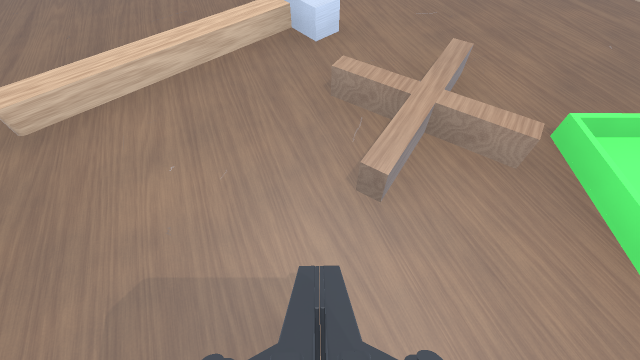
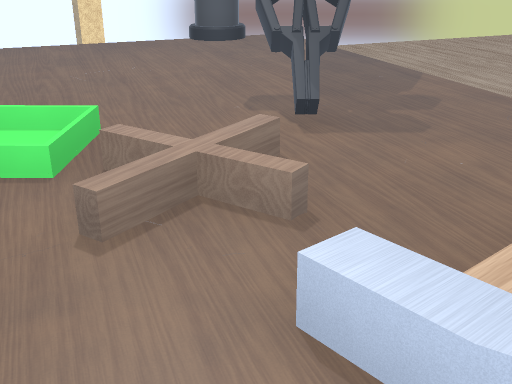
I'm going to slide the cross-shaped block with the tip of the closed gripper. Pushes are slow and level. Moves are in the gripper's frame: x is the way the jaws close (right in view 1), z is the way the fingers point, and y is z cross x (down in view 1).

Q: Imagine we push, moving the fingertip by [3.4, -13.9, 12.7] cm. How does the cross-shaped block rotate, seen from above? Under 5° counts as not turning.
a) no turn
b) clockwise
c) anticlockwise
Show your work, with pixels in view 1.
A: The push goes from [319, 293] to [359, 47].
In view 1, it goes mostly up.
The center of mass is at [422, 107]. Projected to the push's height, it's at [424, 103].
The push's line passes left of the center of mass.
Pushing up, left of the center of mass, turns it clockwise.
Answer: b

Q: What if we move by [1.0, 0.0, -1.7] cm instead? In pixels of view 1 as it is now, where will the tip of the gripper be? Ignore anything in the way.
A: [348, 316]

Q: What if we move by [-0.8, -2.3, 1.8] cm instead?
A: [300, 226]
